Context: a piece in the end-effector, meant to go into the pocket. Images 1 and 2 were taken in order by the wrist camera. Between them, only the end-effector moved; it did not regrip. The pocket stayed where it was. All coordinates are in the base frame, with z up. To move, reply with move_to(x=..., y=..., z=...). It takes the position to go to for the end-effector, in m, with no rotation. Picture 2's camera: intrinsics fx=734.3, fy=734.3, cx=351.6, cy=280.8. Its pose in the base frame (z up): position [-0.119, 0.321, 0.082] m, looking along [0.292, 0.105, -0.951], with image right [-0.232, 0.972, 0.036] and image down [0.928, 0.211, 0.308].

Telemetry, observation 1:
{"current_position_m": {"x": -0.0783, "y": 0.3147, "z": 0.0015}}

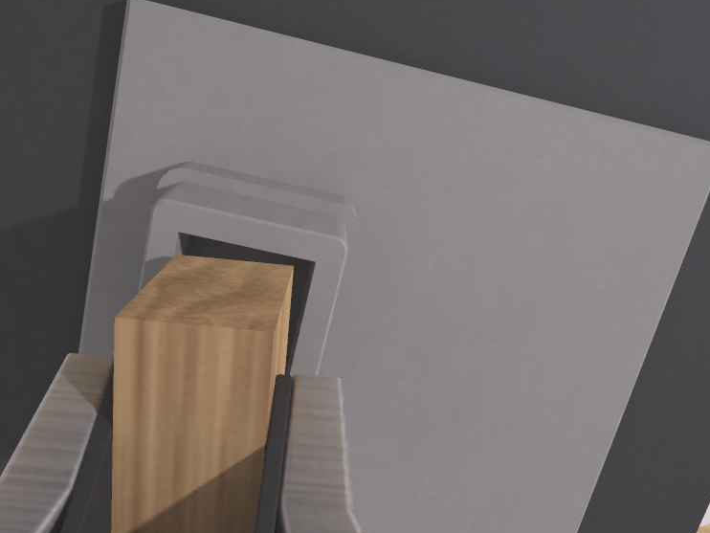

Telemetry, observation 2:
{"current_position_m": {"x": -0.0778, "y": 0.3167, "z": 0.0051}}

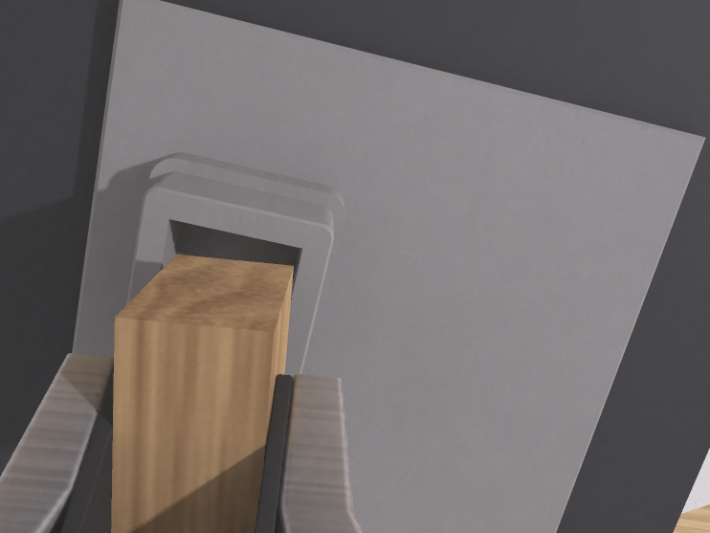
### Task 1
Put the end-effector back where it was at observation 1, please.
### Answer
move_to(x=-0.0783, y=0.3147, z=0.0015)
